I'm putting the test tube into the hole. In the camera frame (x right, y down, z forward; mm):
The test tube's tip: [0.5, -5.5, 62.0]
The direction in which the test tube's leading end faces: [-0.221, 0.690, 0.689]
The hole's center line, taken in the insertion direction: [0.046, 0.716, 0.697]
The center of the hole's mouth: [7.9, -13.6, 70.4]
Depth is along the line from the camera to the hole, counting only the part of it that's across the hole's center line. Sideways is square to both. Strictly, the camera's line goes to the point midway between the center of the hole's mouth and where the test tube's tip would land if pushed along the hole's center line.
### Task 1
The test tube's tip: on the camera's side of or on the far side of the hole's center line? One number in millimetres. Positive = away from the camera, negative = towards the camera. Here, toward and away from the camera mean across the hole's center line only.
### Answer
-12.0
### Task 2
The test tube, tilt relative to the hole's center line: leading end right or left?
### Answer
left
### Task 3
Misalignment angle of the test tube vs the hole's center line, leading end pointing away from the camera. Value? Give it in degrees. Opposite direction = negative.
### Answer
0
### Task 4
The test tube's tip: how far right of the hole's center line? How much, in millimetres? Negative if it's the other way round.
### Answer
-6.8
